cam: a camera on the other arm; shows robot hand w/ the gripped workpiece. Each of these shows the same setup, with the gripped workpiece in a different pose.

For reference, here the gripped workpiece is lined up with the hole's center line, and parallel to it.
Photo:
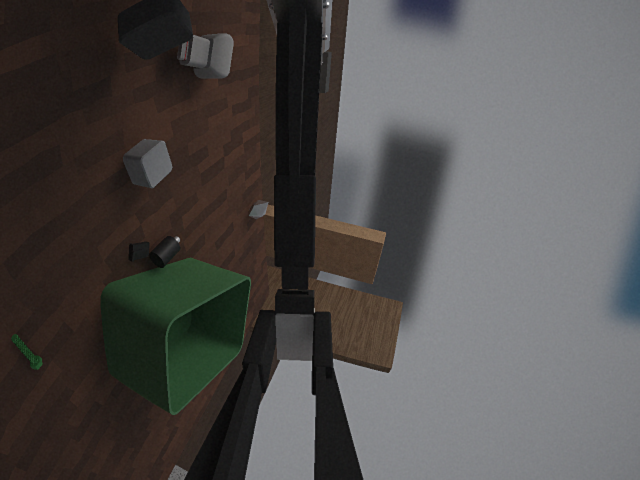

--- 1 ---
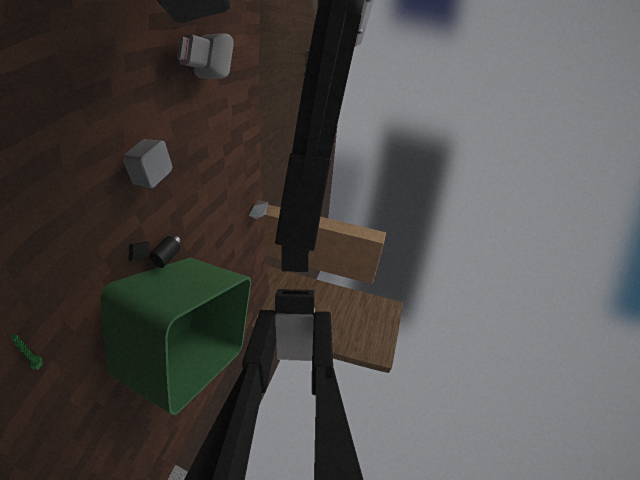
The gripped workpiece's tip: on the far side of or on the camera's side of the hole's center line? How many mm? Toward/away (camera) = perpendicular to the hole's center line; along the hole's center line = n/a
0.0 mm
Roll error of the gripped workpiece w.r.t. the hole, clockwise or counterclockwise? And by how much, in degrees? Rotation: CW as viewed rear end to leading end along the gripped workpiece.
0°

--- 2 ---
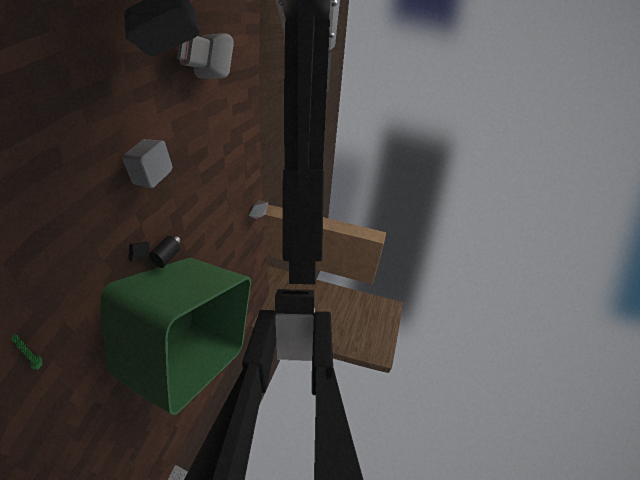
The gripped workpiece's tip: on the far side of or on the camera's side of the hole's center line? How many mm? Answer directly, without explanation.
Camera's side, 0.8 mm
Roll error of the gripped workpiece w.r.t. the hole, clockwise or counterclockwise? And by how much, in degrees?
Clockwise, 4°

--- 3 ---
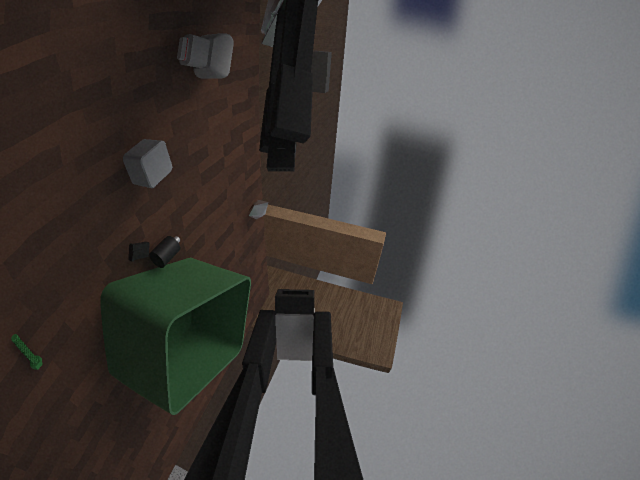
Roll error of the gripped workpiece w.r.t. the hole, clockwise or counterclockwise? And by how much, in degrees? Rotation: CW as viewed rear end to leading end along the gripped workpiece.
Counterclockwise, 1°

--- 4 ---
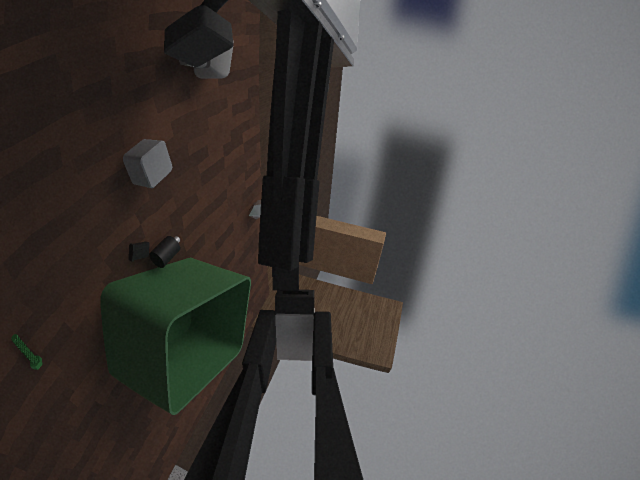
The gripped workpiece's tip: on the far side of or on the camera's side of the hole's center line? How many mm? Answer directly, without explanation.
Camera's side, 0.7 mm
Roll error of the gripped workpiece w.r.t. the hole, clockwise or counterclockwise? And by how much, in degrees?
Counterclockwise, 3°

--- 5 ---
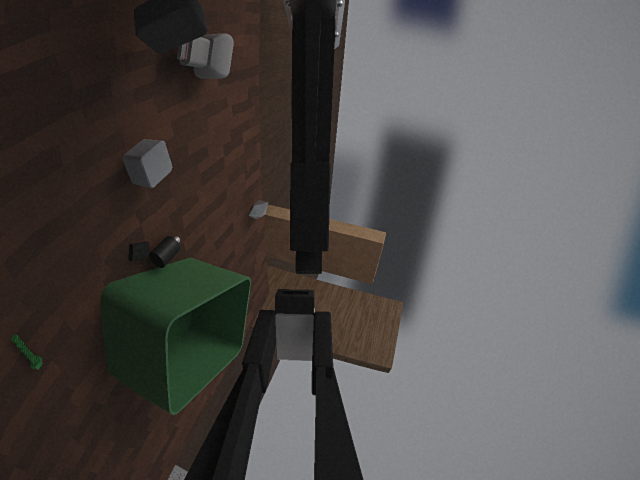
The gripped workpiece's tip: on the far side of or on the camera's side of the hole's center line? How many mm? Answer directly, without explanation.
Camera's side, 1.7 mm
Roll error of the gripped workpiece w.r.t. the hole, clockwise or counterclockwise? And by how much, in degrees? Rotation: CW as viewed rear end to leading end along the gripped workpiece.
0°

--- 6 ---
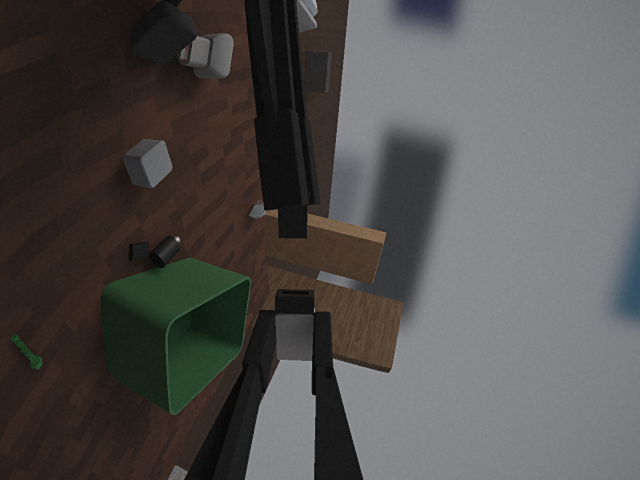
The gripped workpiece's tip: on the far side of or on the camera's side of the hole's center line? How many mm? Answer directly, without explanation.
Camera's side, 7.3 mm
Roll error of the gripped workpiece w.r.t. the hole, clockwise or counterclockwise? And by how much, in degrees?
Clockwise, 1°
